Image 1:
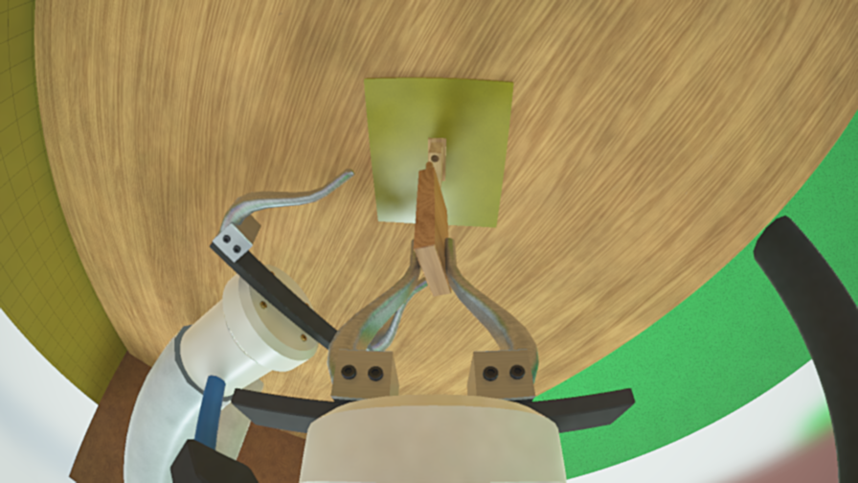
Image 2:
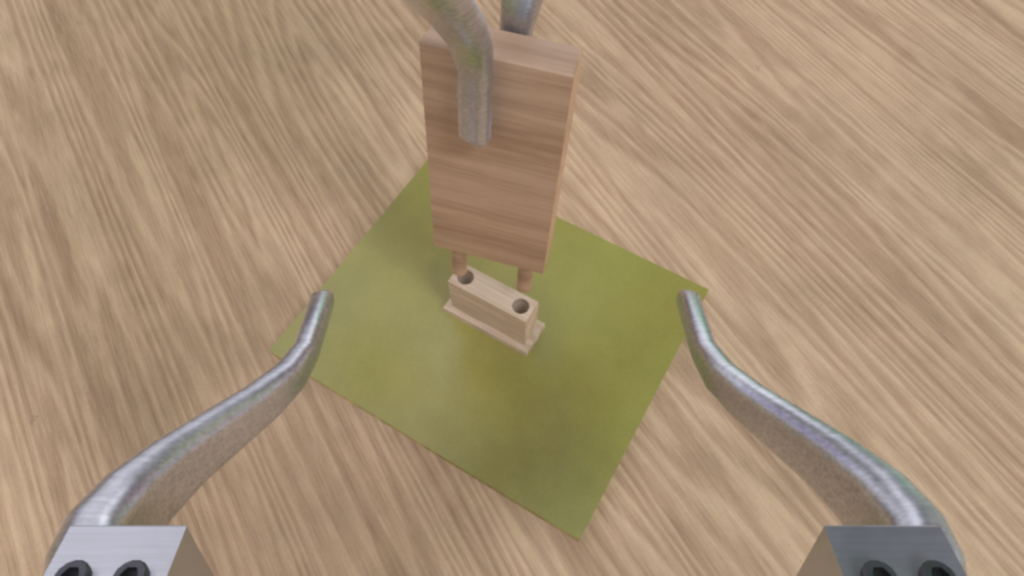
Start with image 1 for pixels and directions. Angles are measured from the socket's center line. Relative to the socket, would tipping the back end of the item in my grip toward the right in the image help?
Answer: No
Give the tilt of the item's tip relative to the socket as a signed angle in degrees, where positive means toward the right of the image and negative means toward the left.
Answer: -5.1°
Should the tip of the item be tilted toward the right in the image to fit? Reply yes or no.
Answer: yes
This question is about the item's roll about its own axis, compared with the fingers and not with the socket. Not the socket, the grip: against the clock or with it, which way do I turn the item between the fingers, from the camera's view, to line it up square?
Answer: with
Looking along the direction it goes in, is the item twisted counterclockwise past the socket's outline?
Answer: Yes.
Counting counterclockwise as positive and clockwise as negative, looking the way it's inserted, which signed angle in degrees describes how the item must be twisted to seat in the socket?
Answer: -14.7°
